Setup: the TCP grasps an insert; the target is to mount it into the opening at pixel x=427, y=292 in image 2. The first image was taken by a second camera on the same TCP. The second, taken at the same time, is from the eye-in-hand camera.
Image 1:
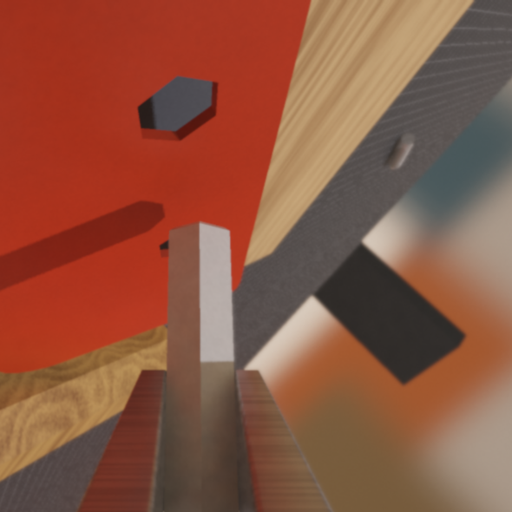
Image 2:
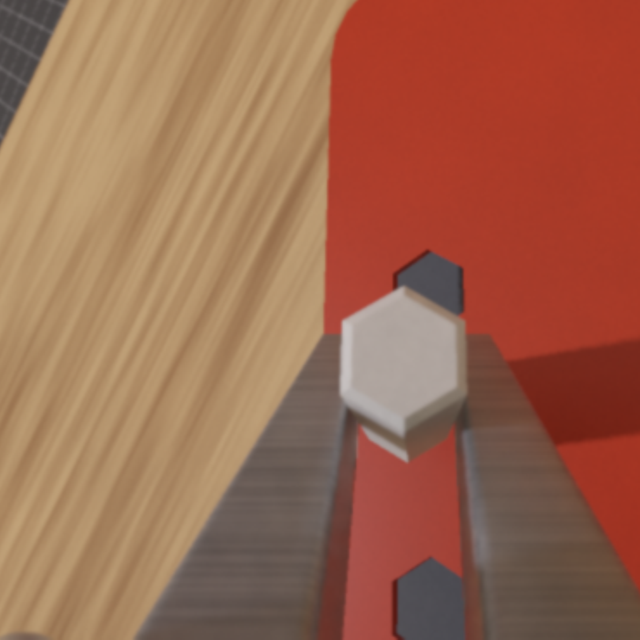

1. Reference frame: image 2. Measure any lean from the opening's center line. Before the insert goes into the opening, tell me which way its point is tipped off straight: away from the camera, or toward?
Away
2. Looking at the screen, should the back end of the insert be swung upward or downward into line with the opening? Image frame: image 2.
downward
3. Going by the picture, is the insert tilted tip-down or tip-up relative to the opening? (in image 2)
tip-down
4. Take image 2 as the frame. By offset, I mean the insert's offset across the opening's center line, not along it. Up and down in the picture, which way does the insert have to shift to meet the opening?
Up
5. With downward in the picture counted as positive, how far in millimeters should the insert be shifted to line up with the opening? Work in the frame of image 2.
-16 mm
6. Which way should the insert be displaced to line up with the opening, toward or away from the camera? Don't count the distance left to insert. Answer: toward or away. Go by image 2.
away
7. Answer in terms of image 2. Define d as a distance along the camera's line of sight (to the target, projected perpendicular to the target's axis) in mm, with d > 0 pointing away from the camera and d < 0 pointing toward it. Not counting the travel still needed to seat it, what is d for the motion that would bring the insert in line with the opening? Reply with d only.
5
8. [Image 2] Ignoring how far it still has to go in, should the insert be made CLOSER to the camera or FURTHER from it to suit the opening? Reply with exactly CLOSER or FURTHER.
FURTHER
